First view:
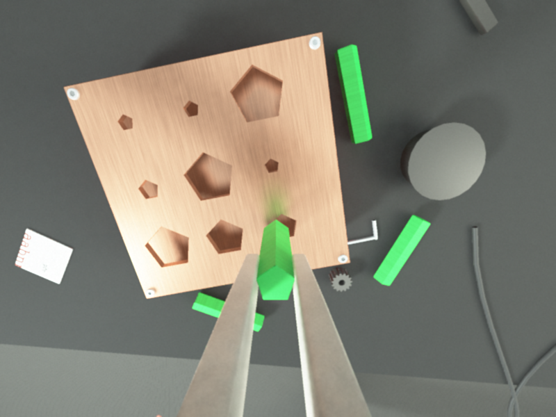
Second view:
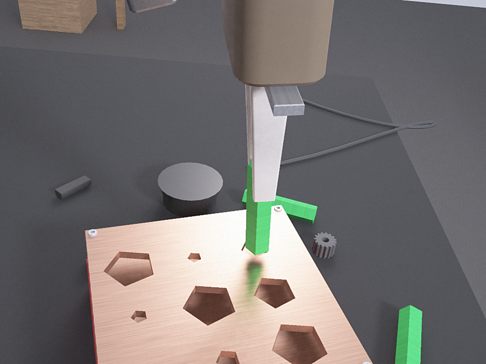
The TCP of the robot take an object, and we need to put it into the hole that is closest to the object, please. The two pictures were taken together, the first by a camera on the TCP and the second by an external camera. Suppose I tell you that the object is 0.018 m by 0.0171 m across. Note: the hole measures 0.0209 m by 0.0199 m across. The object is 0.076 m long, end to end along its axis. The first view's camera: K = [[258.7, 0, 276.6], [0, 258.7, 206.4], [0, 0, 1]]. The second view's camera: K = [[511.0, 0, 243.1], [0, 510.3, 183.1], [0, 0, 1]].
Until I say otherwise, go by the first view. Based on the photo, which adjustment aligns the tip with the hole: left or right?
Right

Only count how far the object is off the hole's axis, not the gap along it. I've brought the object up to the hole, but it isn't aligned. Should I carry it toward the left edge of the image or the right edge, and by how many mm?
The right edge, 6.1 mm

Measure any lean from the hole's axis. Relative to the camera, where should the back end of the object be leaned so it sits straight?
Away from the camera

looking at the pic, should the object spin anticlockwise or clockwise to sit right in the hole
anticlockwise

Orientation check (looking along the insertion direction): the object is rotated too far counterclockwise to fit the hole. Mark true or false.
False
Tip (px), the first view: (276, 231)
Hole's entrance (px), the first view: (283, 227)
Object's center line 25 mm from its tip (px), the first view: (275, 243)
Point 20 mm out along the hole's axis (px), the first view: (285, 237)
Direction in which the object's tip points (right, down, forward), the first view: [0.00, -0.22, 0.98]
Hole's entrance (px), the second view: (254, 248)
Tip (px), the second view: (257, 247)
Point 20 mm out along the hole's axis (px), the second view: (257, 228)
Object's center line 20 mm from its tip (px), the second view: (258, 227)
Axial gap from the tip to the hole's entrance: 6.8 mm
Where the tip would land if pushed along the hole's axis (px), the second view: (256, 253)
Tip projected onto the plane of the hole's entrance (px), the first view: (275, 228)
